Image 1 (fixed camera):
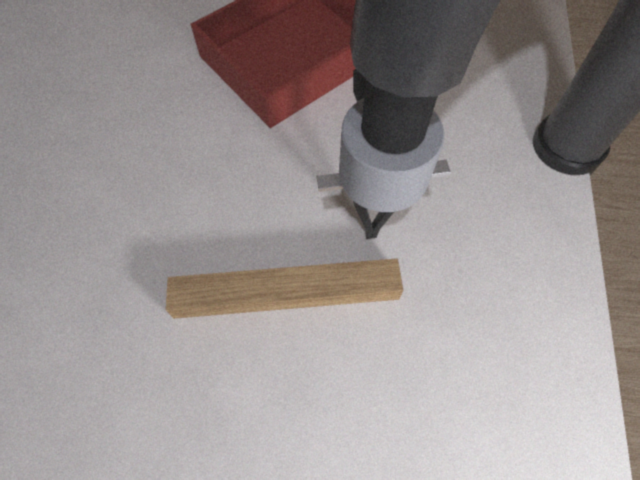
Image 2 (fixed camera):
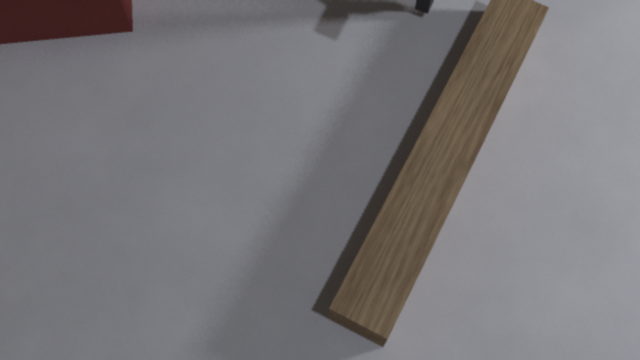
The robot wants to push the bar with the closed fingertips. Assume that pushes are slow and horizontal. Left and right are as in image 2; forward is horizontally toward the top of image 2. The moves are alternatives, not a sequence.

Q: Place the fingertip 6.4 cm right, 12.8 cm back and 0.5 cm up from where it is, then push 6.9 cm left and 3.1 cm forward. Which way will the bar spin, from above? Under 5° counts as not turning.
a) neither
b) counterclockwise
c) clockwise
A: b

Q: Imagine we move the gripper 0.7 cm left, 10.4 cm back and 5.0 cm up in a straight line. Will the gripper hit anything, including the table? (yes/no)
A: no

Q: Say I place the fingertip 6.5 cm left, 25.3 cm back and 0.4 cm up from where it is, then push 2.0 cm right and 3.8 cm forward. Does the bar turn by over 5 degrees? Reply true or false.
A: false
